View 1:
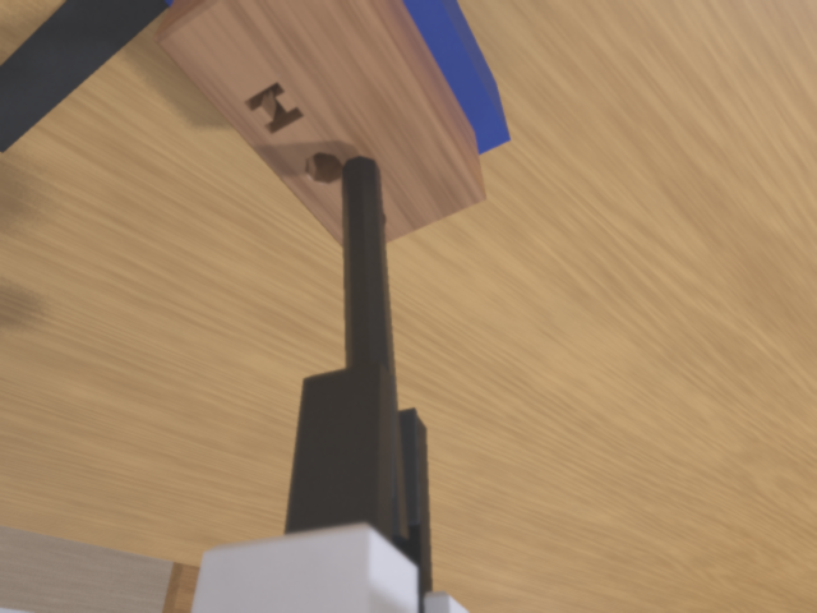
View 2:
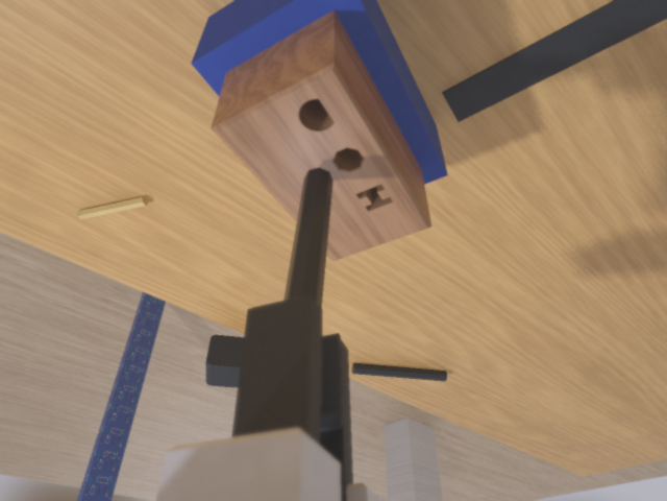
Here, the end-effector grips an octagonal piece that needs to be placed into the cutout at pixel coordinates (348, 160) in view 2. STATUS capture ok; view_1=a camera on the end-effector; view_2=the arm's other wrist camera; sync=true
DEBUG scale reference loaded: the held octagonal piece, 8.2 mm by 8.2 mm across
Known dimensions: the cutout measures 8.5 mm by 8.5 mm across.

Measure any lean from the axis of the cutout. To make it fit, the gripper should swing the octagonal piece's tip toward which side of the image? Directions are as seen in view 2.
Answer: Left
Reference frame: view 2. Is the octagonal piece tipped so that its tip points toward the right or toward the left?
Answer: Its tip points toward the right.
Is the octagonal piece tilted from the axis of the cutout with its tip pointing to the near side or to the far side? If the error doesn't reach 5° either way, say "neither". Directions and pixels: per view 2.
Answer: Far side
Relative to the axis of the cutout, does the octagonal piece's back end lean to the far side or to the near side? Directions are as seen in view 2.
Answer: Near side
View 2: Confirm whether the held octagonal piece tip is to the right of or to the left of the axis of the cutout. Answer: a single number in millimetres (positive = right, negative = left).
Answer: -9
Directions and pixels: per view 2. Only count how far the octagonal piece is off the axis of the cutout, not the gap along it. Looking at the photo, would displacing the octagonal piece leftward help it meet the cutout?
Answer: No
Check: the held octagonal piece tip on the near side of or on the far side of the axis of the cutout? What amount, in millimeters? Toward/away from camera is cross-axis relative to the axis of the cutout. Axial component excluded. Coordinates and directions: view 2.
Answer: Far side, 3 mm
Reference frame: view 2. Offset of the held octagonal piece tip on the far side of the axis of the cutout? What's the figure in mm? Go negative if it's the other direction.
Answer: +3
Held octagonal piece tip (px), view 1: (360, 170)
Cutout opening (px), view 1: (324, 169)
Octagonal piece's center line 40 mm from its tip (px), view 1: (367, 317)
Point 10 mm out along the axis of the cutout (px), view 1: (321, 196)
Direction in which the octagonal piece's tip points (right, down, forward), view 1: [-0.08, -0.82, 0.57]
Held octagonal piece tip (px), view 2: (318, 179)
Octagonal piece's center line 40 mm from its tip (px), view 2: (306, 275)
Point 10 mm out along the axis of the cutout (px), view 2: (349, 182)
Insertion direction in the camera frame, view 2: [0.00, -0.76, 0.65]
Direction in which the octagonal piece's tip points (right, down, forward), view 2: [0.05, -0.68, 0.73]
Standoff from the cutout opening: 5 mm
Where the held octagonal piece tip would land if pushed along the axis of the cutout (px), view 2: (319, 168)
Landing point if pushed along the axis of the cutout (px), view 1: (361, 157)
